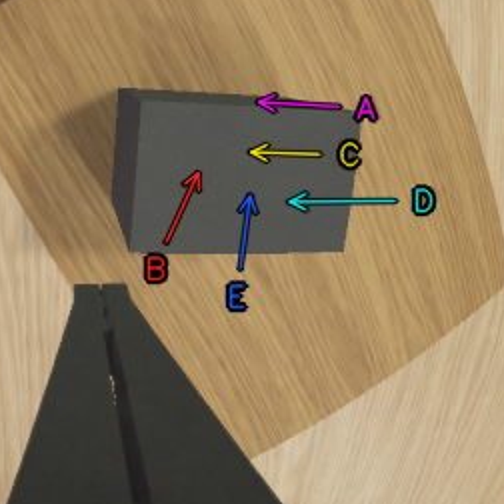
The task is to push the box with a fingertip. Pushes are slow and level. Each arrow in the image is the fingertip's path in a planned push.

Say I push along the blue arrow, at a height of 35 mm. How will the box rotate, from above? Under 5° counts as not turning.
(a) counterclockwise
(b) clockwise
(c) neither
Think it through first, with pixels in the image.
The push goes from (240, 269) to (250, 196).
In the image, it goes mostly up.
The center of mass is at (223, 162). Projected to the push's height, it's at (218, 159).
The push's line passes right of the center of mass.
Pushing up, right of the center of mass, turns it counterclockwise.
Answer: a
